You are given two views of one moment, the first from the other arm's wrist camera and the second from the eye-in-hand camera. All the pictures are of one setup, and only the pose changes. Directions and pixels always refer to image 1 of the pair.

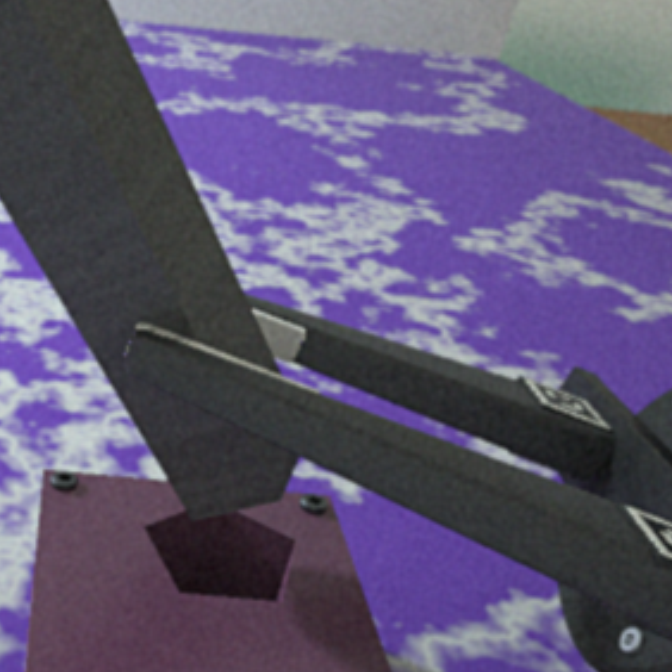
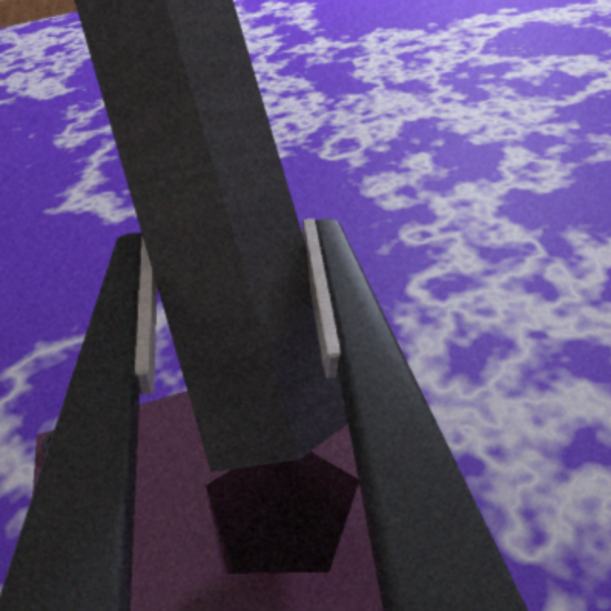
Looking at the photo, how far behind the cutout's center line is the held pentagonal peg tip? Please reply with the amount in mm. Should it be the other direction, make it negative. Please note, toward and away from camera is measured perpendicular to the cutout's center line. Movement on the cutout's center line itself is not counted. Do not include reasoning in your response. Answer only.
3.1
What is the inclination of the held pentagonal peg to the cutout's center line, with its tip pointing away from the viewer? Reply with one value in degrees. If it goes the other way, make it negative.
12
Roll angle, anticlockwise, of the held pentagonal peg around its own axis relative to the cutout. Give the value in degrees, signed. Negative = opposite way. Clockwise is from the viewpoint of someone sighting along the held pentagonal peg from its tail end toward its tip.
-12
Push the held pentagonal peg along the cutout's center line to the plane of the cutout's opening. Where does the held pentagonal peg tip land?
(220, 540)

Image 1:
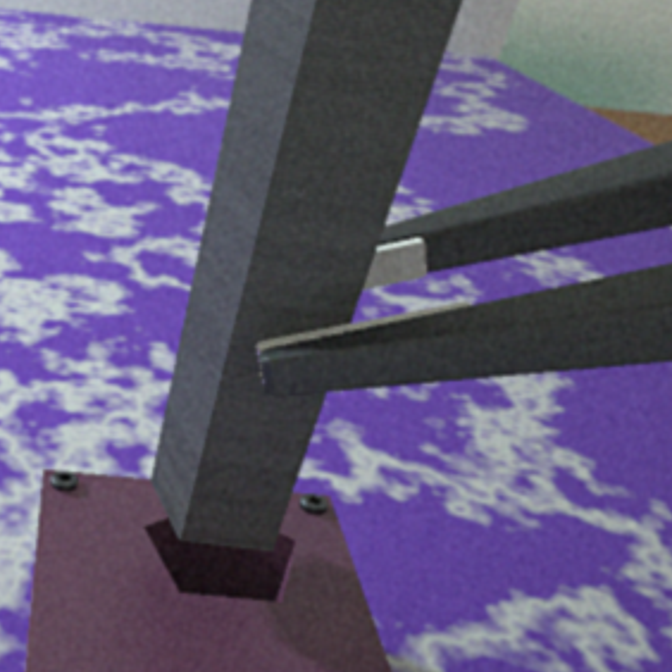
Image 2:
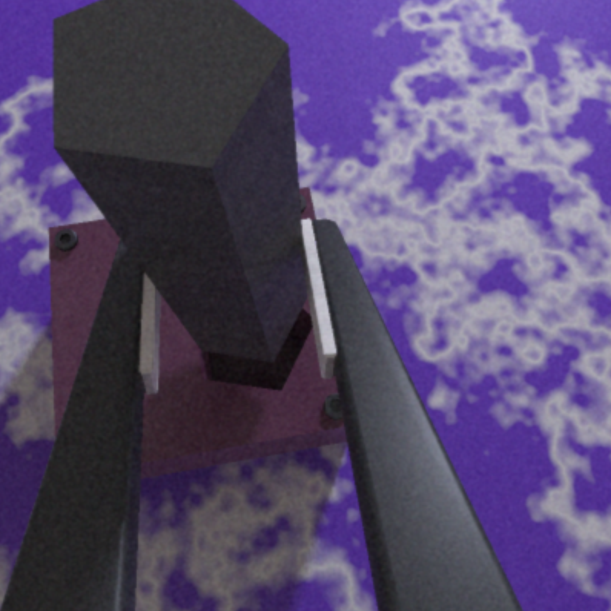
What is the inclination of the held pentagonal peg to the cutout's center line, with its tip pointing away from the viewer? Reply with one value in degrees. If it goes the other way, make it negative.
3
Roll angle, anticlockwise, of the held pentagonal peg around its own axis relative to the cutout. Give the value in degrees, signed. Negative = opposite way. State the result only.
-2
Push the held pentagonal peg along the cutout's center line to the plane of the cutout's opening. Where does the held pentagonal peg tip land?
(209, 549)

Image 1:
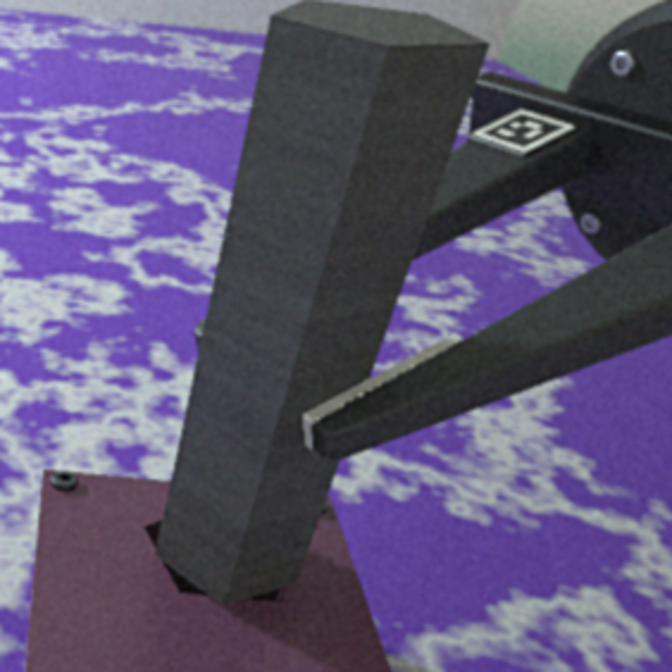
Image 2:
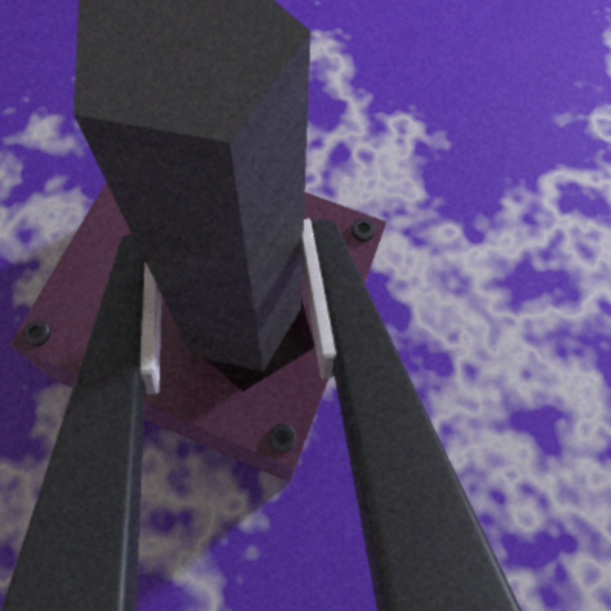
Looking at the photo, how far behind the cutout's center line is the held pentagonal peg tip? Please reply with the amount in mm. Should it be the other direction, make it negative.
-2.8
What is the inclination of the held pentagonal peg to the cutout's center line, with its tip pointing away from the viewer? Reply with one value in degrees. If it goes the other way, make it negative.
2
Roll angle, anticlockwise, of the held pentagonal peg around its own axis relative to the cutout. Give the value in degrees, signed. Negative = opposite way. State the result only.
28
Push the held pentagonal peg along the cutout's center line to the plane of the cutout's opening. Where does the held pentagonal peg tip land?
(224, 558)

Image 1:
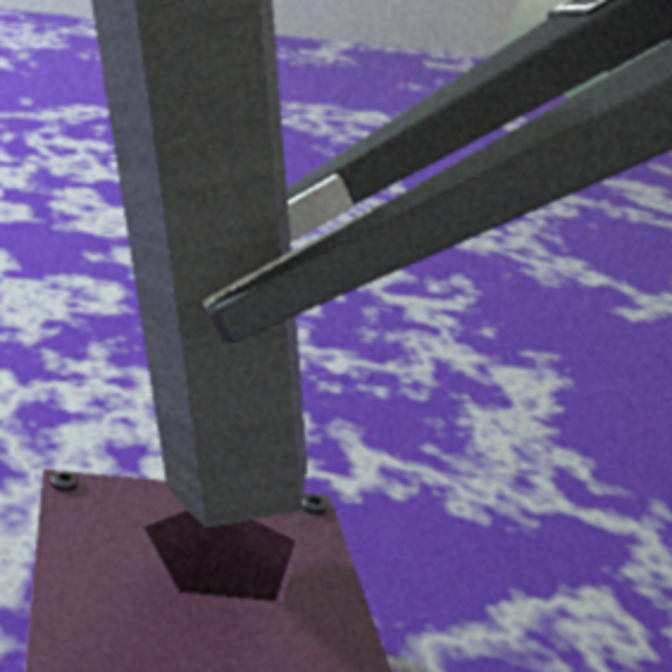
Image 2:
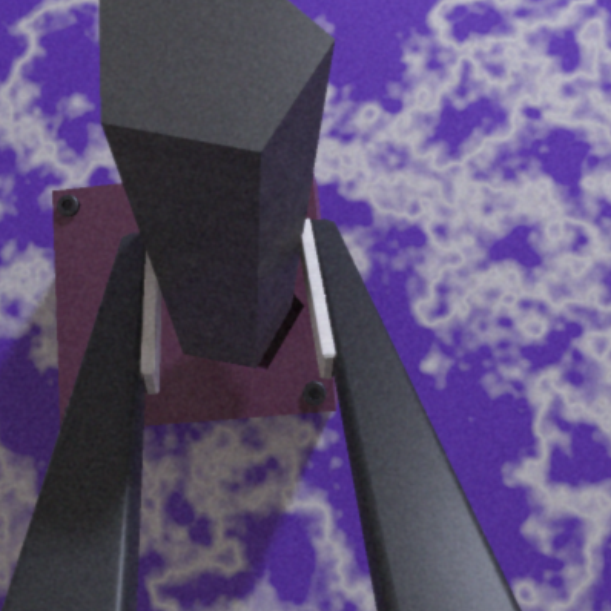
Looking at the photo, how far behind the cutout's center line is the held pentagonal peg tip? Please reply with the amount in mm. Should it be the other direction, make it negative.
0.3
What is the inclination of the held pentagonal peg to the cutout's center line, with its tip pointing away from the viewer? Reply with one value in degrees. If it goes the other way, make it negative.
-5
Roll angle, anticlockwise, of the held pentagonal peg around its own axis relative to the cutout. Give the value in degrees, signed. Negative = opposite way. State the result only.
3
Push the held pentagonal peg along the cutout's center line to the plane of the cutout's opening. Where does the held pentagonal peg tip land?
(224, 550)
